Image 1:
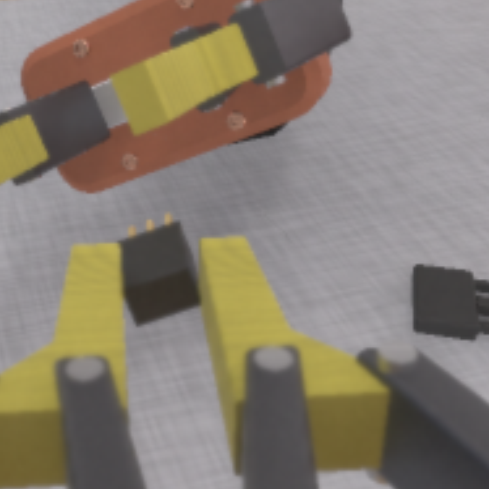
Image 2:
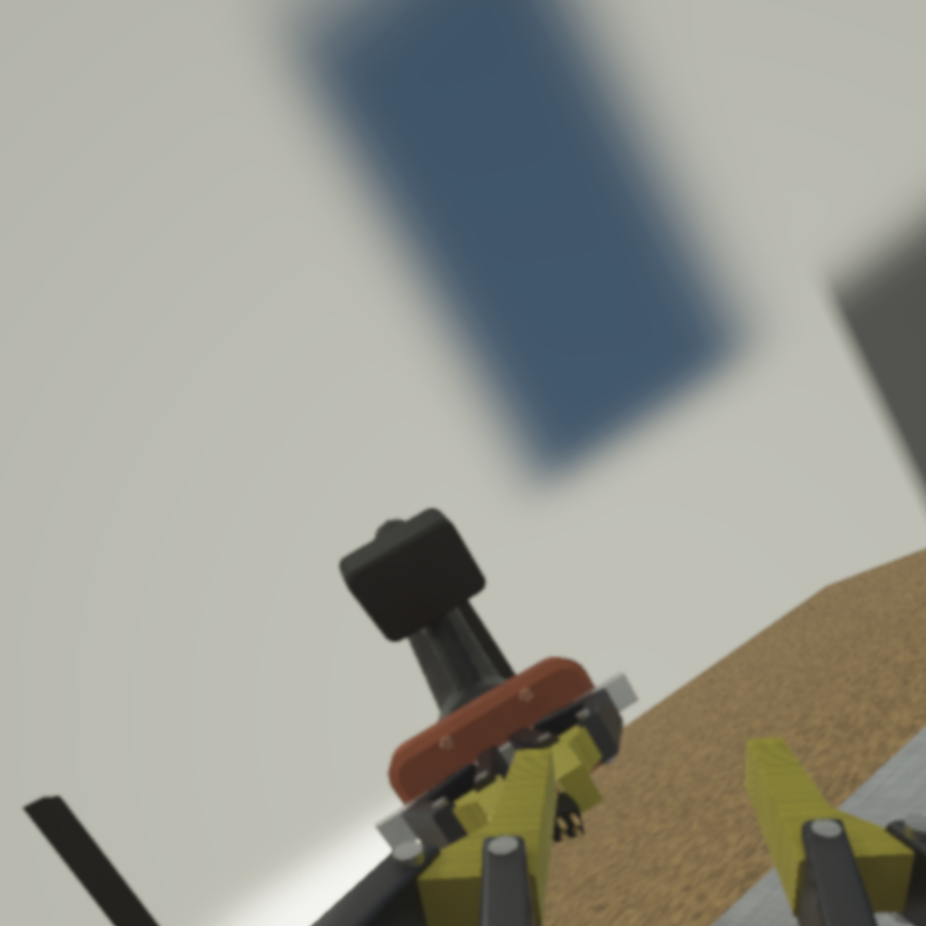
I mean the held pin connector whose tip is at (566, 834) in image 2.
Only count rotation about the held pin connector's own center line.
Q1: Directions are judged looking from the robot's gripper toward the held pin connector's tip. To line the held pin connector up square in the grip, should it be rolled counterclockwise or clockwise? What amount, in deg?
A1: 18 degrees clockwise
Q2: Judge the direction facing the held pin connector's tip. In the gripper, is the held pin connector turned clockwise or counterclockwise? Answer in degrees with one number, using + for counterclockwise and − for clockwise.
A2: -18
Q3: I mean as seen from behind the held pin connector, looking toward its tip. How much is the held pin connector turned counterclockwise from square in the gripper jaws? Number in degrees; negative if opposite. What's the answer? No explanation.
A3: 18
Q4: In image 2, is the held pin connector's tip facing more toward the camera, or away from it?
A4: toward
